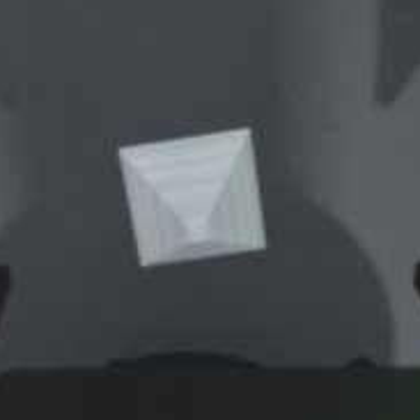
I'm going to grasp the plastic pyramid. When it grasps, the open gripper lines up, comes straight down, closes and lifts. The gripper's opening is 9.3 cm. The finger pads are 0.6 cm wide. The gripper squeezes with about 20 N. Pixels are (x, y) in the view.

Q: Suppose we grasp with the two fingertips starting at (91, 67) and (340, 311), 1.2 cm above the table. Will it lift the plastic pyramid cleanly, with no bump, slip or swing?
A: No.
